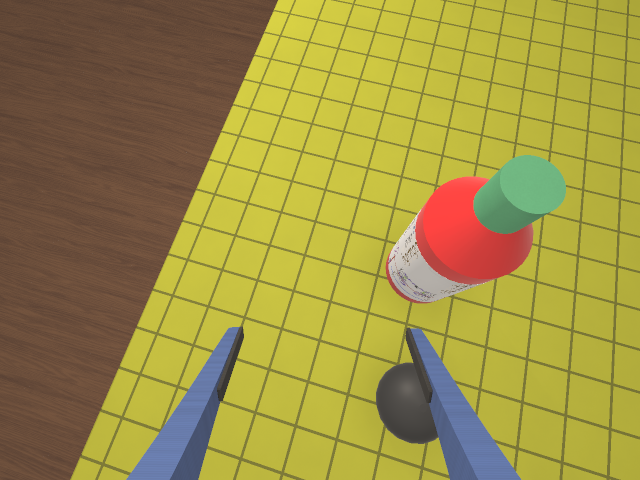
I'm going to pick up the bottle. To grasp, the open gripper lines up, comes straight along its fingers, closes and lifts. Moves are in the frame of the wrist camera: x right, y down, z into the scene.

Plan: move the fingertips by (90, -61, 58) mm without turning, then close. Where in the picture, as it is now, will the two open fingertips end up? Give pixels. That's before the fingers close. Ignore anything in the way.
(409, 208) and (527, 208)

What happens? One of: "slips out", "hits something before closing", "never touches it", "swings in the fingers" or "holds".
holds
